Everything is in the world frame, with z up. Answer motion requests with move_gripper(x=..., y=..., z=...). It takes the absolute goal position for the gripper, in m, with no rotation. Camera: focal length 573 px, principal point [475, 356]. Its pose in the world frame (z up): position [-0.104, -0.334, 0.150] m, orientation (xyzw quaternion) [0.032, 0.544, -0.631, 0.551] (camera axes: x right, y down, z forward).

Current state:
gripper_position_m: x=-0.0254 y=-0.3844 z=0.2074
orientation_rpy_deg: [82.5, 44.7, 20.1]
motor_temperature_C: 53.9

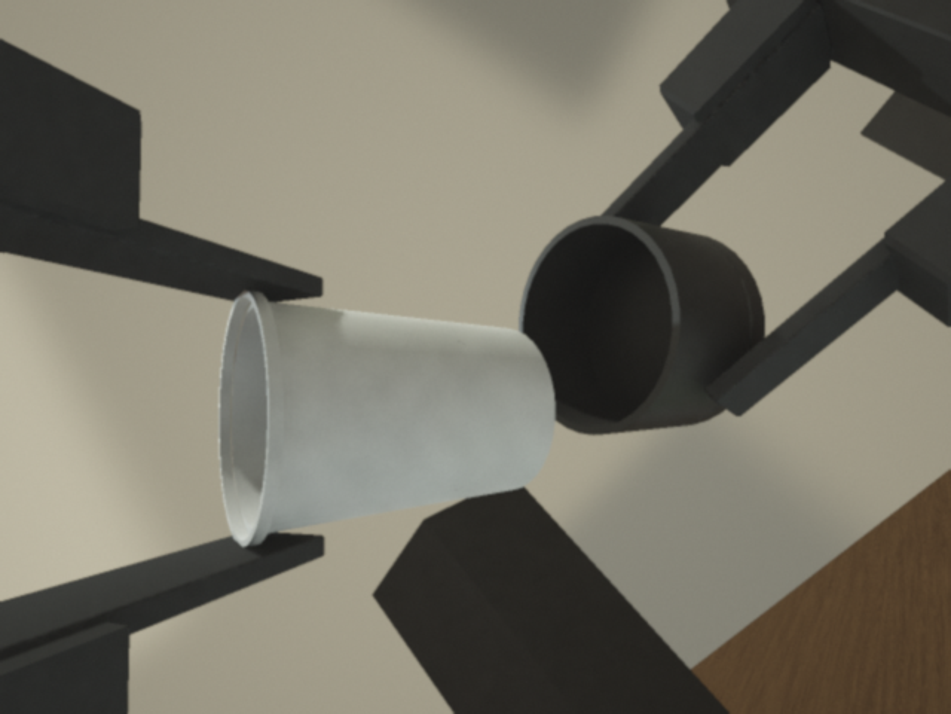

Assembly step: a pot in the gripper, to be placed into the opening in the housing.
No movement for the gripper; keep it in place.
move_gripper(x=-0.0254, y=-0.3844, z=0.2074)
